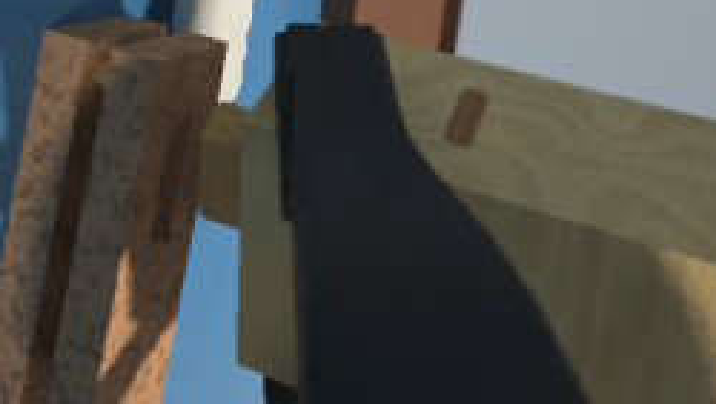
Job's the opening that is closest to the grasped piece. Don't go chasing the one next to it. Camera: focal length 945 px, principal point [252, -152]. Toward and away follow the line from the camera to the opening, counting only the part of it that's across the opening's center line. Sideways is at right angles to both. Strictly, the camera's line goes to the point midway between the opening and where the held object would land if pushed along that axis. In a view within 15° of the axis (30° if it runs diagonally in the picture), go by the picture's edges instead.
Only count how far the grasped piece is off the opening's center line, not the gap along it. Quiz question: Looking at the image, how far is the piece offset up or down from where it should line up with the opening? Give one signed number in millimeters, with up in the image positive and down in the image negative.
+4.5 mm
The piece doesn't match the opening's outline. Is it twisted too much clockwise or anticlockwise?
anticlockwise
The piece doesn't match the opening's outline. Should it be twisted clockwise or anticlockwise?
clockwise
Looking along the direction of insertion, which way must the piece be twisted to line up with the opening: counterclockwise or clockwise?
clockwise
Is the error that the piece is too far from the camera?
Yes
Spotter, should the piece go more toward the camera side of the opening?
Yes
